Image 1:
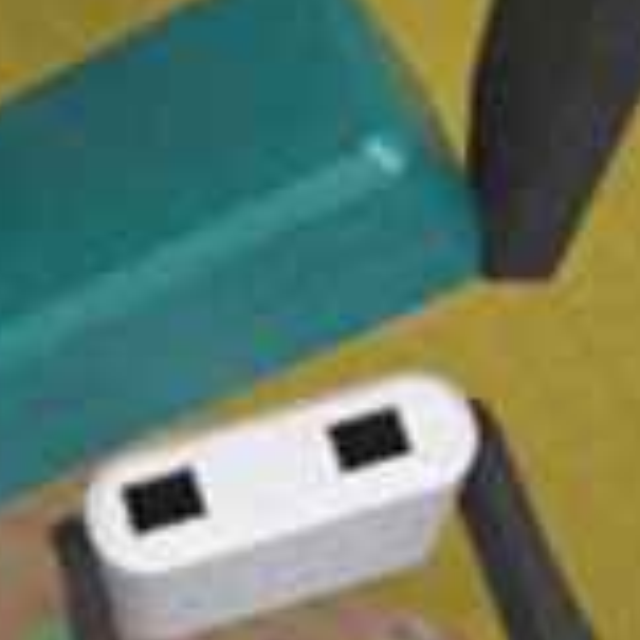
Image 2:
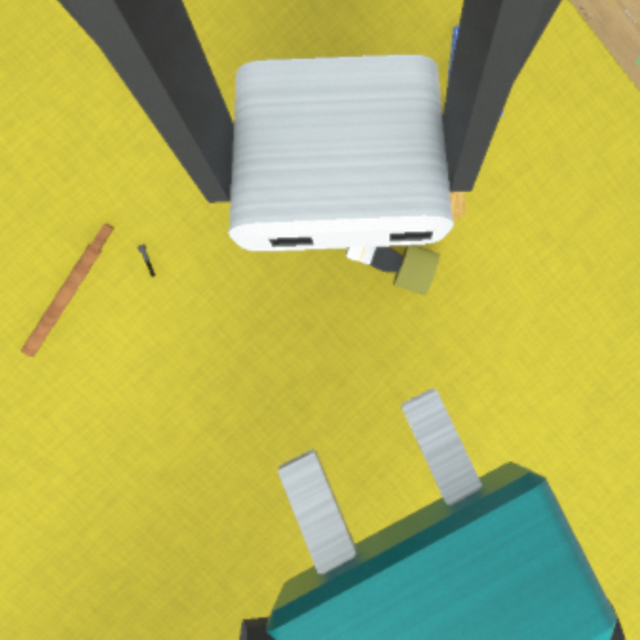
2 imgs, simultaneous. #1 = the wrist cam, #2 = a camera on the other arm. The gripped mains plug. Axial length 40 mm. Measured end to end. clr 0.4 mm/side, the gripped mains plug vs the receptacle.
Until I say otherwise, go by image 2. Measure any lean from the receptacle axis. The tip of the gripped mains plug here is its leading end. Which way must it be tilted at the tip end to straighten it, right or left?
right
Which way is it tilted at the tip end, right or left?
left
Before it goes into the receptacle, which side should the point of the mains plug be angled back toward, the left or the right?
It should be angled back toward the right.
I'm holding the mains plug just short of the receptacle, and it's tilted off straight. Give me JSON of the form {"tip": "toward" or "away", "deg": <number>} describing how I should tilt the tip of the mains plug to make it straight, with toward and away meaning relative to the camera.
{"tip": "away", "deg": 4}
